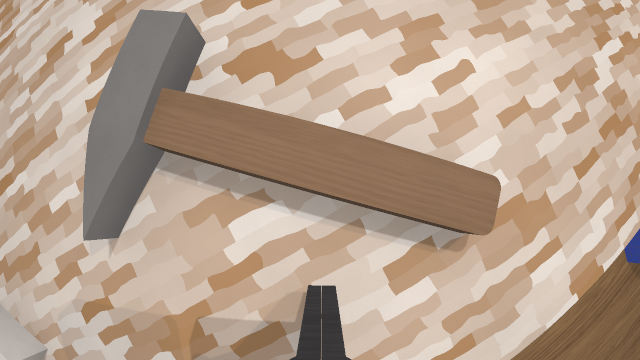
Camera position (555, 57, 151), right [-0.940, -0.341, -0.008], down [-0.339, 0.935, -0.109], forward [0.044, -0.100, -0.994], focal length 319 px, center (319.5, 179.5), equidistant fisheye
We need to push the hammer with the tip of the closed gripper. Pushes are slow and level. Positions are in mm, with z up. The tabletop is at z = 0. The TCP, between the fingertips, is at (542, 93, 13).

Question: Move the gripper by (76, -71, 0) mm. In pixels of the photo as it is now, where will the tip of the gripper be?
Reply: (220, 99)

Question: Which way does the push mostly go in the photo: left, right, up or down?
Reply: up

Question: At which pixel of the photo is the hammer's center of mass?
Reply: (151, 109)

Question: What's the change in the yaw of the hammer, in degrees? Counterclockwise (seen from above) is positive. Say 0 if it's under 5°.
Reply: 38
